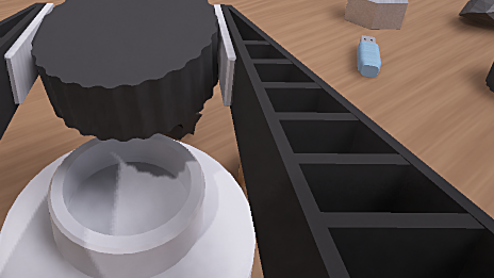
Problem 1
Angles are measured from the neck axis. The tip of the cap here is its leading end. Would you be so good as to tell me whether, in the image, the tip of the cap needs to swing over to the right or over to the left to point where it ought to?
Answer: It needs to swing 7° over to the left.
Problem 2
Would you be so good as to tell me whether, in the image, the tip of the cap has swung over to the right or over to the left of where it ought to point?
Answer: It has swung 7° over to the right.
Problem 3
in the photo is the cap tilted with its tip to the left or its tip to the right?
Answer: right
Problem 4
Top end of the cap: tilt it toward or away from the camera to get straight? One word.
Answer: away
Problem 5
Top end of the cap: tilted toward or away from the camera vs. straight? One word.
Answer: toward
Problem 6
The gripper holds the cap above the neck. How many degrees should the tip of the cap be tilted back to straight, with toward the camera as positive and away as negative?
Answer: +10°
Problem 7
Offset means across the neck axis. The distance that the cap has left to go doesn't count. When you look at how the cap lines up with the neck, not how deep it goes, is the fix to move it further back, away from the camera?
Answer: No
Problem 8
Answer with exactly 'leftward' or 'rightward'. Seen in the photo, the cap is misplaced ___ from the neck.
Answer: rightward
